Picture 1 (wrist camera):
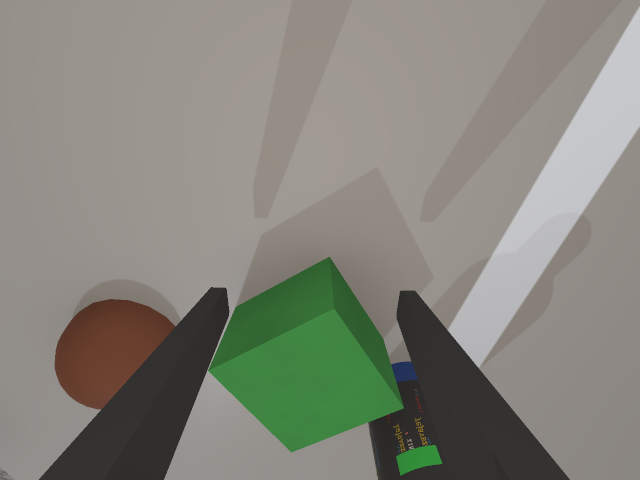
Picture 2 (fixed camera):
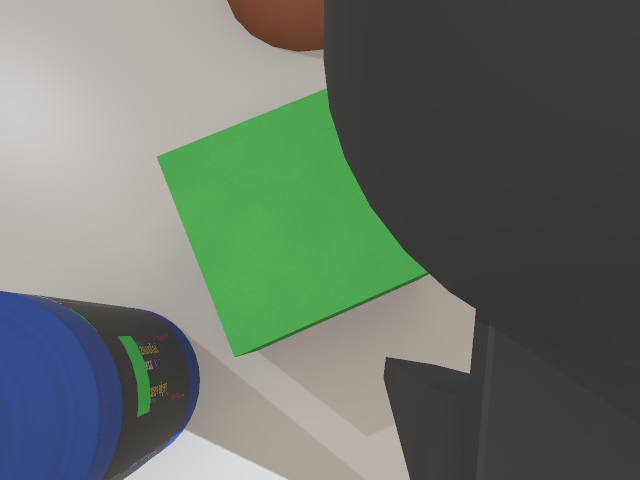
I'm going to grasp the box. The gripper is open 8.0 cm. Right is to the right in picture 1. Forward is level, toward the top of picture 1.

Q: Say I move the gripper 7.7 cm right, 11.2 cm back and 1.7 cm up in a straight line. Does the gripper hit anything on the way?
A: Yes
